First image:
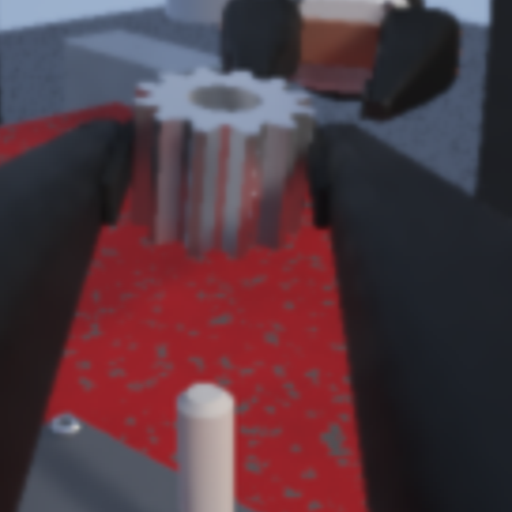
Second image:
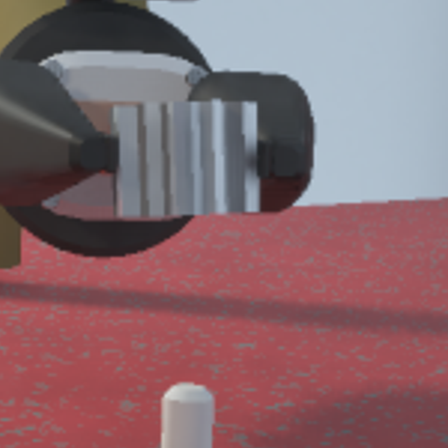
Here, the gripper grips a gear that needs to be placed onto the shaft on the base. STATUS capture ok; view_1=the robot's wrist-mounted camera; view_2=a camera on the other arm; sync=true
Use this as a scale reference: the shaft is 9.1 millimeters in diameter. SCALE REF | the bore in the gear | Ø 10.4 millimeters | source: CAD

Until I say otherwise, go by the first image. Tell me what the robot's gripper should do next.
Swing the gear's tail end 3.8° left and 4.7° away from the camera, pivoting on its lower end. Shift the gear 1.9 mm left. Then guide it straight on.
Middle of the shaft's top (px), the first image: [204, 393]
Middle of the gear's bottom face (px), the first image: [215, 216]
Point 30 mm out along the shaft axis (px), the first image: [202, 218]
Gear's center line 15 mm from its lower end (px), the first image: [222, 119]
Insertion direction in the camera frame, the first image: [-0.01, 0.95, 0.31]
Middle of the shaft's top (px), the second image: [189, 387]
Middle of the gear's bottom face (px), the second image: [186, 214]
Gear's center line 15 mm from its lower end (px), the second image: [183, 124]
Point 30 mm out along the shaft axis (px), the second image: [197, 217]
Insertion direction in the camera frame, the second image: [-0.05, 0.96, 0.26]
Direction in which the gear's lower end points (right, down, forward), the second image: [0.04, 0.98, 0.20]
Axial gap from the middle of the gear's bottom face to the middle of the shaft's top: 30.5 mm
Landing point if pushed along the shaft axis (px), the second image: [178, 387]
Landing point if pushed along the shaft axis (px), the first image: [216, 393]
